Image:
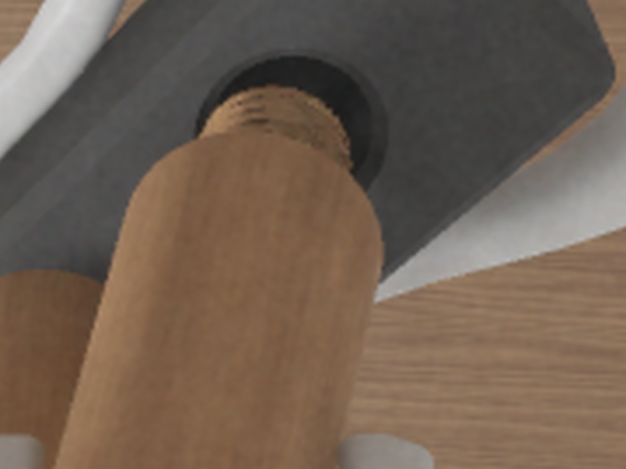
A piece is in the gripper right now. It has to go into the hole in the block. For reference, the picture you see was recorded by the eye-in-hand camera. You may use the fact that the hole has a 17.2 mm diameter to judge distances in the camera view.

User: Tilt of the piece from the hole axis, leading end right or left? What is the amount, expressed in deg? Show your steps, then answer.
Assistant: Leading end at [276, 153]
50 mm back along its center line: [202, 442]
If it were straight, that would be at [297, 442]
The difference has a component of 94.7 px left
At about 12.28 px/mm, that's 94.7 / 12.28 = 7.7 mm
Its tail end leans asin(7.7 / 50) = 9° that way, so its leading end points right
Final answer: Right, 9 degrees
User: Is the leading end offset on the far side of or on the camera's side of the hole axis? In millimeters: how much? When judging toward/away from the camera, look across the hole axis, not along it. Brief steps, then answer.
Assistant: Leading end at [276, 153], hole at [291, 139]
Gap along the axis ≈ 1.9 mm
Pushed straight in, it lands at [275, 144]
Its miss has a component of 3.5 px away from the camera
Scale that way ≈ 8.69 px/mm
Offset = 3.5 / 8.69 = 0.4 mm
Final answer: Far side, 0.4 mm
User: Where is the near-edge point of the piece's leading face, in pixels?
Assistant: [270, 88]
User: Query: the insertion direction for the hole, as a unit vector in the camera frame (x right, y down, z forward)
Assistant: [0.03, -0.62, 0.78]
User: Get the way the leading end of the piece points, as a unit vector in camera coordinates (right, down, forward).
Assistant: [0.18, -0.63, 0.76]
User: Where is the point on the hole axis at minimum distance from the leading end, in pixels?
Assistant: [291, 147]
